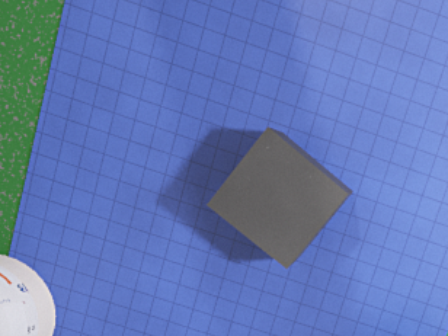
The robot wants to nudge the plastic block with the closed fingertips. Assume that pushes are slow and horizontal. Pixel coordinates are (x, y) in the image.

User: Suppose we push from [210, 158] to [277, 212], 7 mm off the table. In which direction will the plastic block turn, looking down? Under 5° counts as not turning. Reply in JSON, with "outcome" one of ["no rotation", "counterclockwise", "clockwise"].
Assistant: {"outcome": "counterclockwise"}
